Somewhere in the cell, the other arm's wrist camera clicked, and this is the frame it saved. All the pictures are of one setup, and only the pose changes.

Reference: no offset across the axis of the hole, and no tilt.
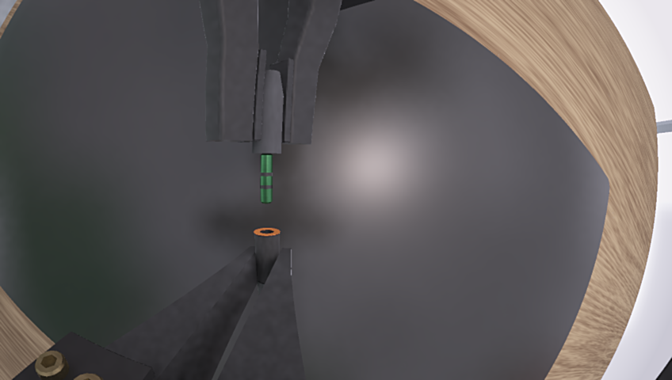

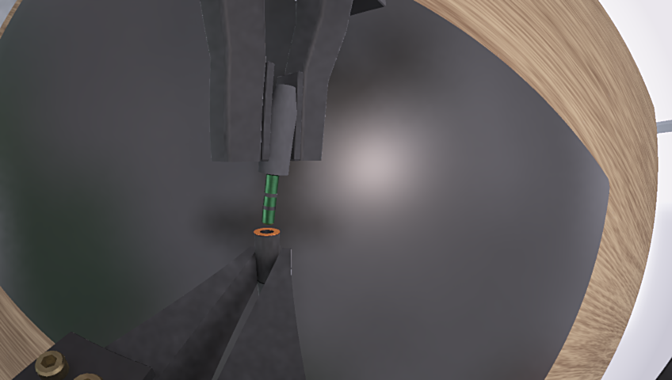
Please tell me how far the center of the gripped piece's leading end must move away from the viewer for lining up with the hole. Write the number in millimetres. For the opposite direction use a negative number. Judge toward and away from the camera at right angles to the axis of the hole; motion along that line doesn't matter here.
3.6
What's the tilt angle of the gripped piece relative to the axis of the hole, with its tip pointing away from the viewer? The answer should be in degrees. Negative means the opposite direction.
2
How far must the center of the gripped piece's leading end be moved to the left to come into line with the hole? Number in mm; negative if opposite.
0.3
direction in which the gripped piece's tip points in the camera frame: [-0.14, 0.98, 0.13]

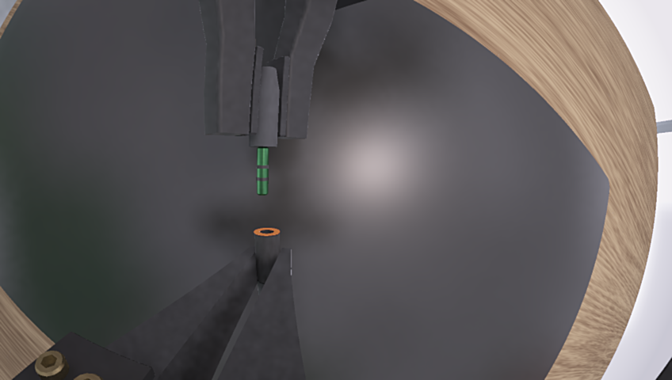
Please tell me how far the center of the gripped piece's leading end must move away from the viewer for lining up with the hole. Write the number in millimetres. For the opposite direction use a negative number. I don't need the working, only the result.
-2.7
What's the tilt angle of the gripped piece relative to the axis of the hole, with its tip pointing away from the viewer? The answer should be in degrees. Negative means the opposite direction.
0
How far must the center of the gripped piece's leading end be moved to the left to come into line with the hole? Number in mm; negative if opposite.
-1.1
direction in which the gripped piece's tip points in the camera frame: [-0.03, 0.99, 0.13]

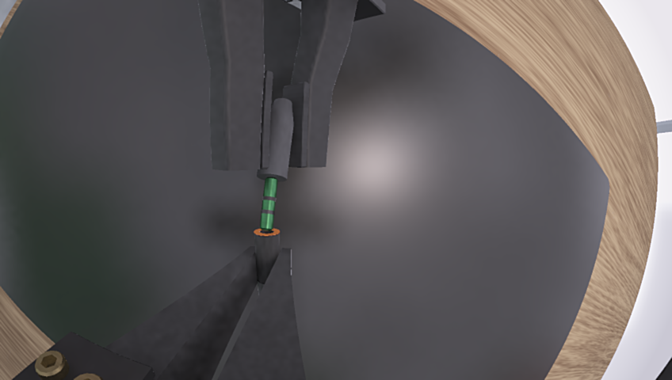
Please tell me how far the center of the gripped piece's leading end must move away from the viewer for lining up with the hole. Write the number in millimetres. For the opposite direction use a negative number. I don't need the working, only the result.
8.3
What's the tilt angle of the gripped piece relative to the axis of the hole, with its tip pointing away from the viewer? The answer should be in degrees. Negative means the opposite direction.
-19
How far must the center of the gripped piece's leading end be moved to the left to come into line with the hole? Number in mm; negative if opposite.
-0.2
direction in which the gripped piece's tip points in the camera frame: [-0.06, 0.97, -0.22]

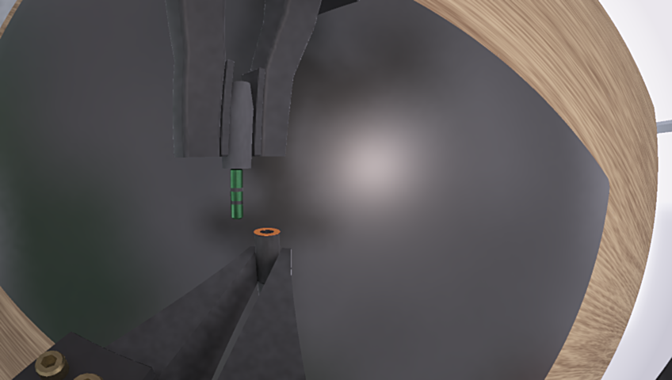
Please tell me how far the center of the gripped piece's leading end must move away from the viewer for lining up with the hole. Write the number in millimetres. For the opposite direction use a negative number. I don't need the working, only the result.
1.4
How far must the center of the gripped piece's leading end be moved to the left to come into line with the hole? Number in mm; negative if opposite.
-8.4
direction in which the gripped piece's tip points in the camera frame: [-0.04, 0.99, 0.13]

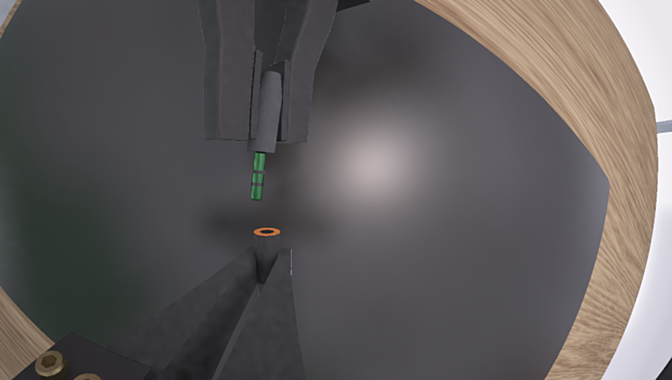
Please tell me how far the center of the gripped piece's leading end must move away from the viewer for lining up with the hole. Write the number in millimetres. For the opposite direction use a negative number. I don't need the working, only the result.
-2.1
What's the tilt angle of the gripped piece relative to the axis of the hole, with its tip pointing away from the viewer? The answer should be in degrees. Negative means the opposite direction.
-1
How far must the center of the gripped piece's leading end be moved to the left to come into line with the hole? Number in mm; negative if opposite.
-3.0
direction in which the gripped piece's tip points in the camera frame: [-0.12, 0.99, 0.09]

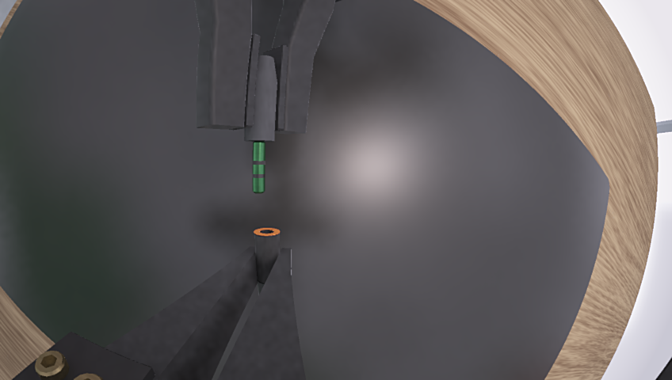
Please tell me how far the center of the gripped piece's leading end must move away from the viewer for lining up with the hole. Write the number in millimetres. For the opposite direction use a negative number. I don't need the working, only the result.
2.6
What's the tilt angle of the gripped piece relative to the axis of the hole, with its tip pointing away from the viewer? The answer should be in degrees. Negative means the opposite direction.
0
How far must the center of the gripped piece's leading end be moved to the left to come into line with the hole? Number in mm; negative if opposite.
-2.1
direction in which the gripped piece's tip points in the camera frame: [-0.03, 0.99, 0.13]

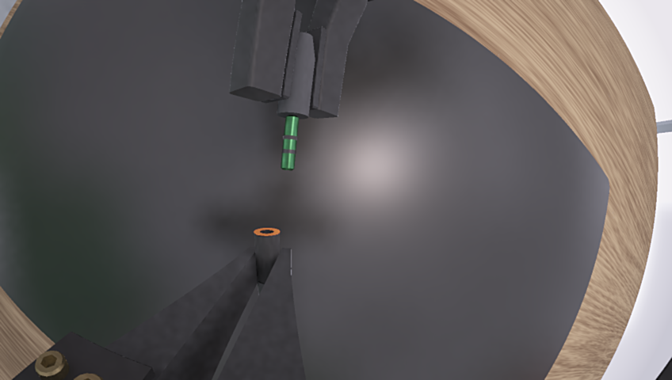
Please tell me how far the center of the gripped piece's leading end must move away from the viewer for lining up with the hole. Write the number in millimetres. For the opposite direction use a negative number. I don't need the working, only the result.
7.3
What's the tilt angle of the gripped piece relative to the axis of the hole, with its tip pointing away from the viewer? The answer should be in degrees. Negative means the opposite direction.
-3
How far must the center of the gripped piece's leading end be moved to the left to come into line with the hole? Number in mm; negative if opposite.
5.6
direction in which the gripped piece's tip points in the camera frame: [-0.09, 0.99, 0.06]
